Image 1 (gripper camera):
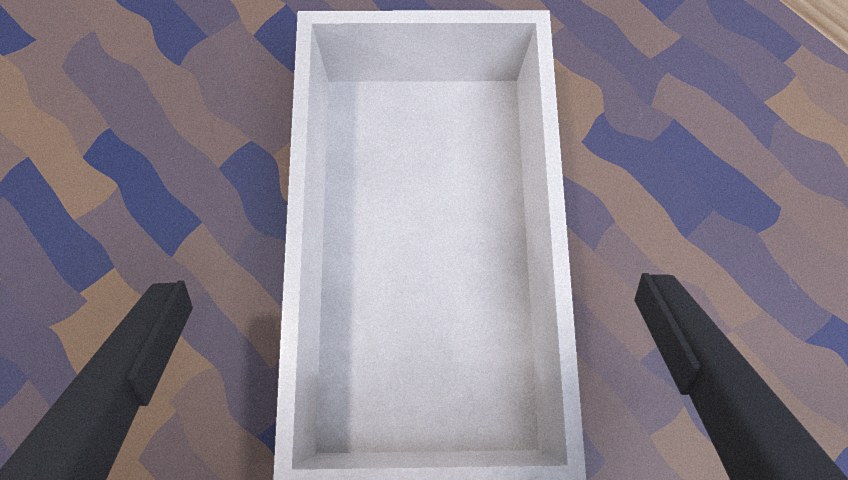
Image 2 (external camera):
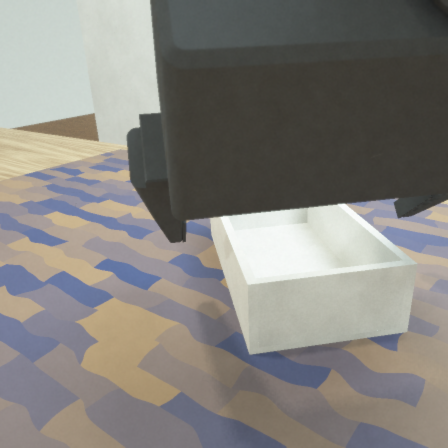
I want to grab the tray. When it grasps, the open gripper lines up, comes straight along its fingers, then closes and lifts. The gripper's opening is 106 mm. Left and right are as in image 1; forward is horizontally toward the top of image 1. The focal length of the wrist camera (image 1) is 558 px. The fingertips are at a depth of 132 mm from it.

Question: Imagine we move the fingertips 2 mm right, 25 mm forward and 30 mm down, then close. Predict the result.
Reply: It's held firmly, and lifts cleanly.
